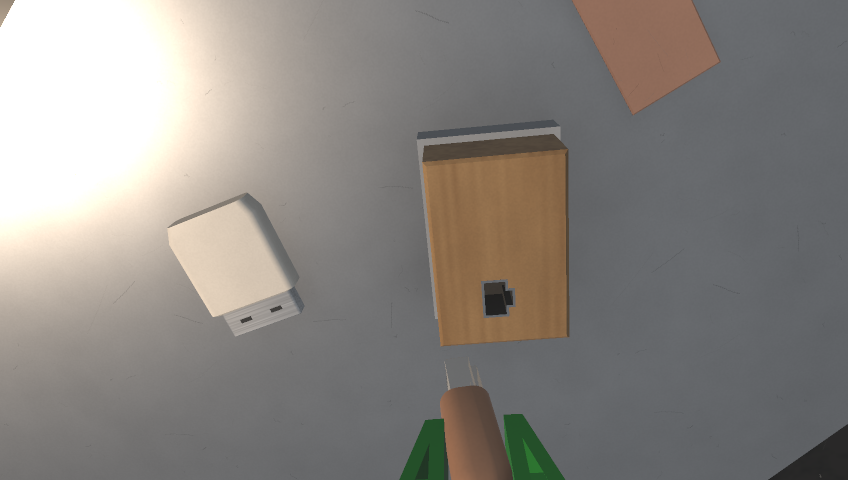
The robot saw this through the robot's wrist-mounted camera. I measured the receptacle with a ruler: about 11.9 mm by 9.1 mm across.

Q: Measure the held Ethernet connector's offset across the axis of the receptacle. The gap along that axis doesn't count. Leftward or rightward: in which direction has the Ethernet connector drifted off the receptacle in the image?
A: Leftward
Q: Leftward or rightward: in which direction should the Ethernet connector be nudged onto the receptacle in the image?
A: Rightward
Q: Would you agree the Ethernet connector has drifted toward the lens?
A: No
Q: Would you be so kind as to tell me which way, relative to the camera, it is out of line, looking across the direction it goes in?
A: Away from the camera
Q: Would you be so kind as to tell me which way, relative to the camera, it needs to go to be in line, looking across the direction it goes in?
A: Toward the camera
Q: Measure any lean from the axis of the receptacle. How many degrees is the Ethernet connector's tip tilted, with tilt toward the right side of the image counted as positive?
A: -6°
